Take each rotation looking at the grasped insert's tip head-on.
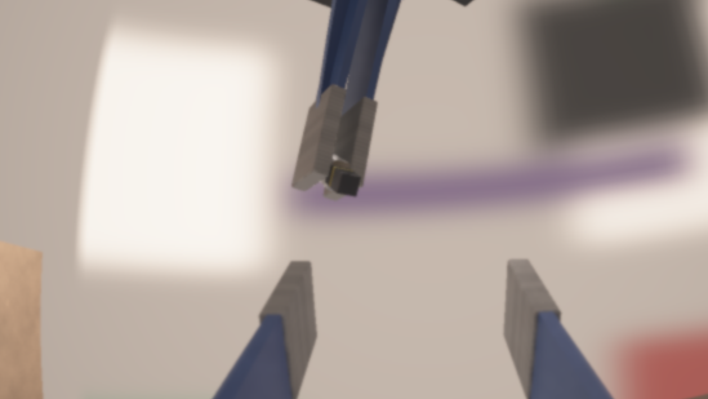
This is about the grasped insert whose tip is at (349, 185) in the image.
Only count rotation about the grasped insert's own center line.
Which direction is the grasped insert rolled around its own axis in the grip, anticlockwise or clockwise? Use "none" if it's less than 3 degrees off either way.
Anticlockwise
